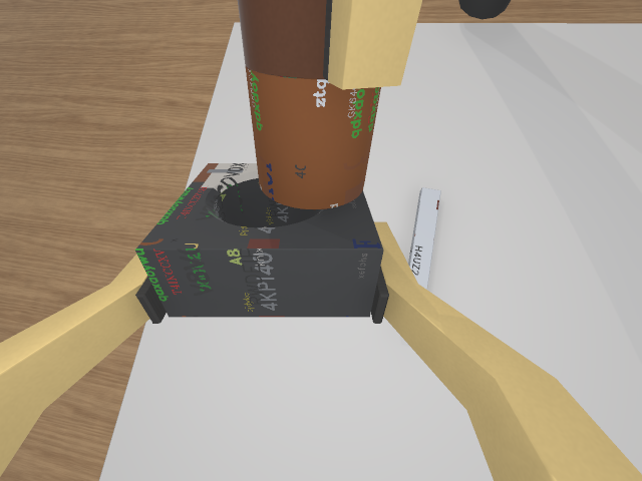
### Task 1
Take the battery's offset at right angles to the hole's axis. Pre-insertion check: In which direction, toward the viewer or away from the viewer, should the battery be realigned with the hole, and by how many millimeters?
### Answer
Toward the viewer, 1.2 mm

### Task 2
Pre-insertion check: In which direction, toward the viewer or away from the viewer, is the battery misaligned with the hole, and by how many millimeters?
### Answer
Away from the viewer, 1.2 mm

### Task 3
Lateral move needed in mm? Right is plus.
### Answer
-13.5 mm

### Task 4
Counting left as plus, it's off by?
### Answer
-13.5 mm

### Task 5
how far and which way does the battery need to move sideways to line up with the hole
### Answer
13.5 mm left

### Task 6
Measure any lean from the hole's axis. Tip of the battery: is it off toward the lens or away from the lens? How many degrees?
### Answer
Away from the lens, 5°

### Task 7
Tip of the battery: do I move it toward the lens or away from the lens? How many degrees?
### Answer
Toward the lens, 5°

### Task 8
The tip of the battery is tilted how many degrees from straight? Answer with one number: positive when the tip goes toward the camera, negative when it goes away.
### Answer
-5°
